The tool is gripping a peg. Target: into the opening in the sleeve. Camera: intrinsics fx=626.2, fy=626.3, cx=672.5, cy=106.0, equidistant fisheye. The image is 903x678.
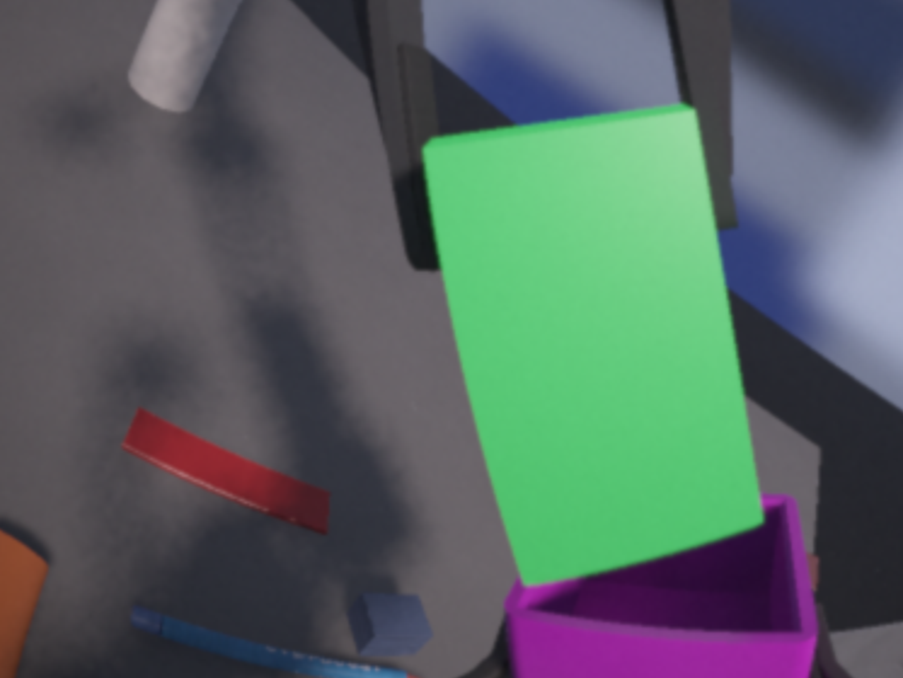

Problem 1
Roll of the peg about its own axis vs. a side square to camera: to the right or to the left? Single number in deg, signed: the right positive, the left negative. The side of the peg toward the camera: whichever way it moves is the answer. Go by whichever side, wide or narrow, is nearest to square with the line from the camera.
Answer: 6

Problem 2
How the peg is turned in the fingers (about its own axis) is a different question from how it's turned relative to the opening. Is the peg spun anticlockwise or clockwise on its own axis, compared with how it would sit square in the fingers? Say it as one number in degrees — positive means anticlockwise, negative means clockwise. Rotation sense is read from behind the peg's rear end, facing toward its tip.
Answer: 22

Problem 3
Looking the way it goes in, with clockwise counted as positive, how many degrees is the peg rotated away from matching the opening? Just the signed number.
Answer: -22

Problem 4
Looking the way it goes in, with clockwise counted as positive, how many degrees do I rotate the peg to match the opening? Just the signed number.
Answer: +22

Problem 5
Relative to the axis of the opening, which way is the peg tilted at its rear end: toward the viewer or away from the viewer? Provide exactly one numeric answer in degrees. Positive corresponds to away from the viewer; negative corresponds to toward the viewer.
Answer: 1

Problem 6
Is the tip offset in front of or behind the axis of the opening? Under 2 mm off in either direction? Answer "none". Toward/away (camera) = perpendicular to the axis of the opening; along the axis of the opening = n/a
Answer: behind

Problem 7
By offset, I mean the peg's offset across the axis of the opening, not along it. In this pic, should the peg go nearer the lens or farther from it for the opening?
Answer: Nearer

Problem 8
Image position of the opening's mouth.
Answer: (671, 552)

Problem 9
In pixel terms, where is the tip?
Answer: (622, 510)

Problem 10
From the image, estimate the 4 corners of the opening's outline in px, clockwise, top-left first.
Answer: (583, 488), (780, 501), (795, 628), (524, 604)

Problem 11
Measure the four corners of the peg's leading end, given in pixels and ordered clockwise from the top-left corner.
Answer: (519, 489), (686, 451), (753, 526), (533, 585)

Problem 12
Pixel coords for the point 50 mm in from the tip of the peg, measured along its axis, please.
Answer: (565, 238)

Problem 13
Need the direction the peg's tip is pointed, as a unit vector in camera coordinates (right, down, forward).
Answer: [0.17, 0.98, -0.10]

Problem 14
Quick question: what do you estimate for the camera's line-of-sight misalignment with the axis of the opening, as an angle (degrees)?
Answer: 54°

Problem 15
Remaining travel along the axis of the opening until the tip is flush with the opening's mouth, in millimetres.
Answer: 5.0 mm

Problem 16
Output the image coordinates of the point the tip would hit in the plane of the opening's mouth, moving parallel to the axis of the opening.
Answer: (622, 532)
